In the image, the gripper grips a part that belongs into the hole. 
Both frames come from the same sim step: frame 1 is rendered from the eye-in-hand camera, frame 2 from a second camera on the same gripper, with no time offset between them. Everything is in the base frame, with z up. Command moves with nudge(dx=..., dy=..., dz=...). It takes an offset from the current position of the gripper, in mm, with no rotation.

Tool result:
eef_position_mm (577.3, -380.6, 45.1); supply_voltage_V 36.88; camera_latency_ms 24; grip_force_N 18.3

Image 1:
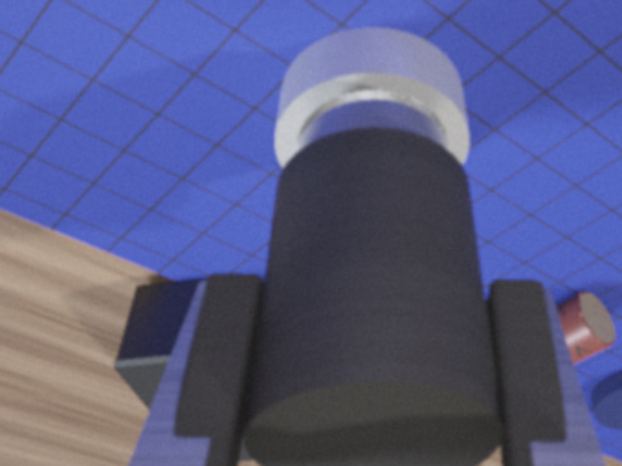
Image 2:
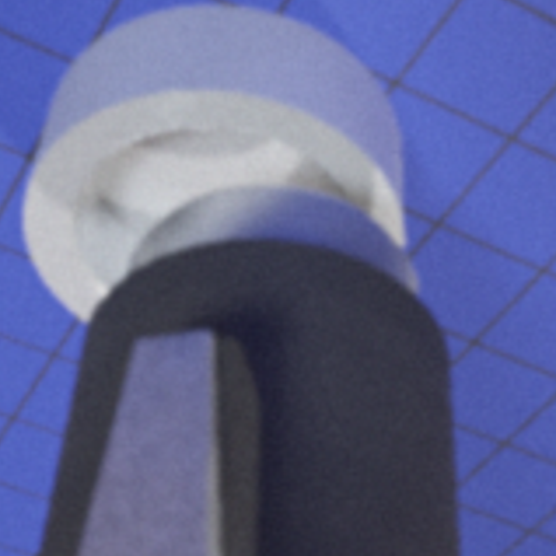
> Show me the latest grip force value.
18.3 N
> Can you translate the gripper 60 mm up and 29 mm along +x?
nudge(dx=29.0, dy=0.0, dz=60.0)
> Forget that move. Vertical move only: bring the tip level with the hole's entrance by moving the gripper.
nudge(dx=0.0, dy=0.0, dz=-6.7)
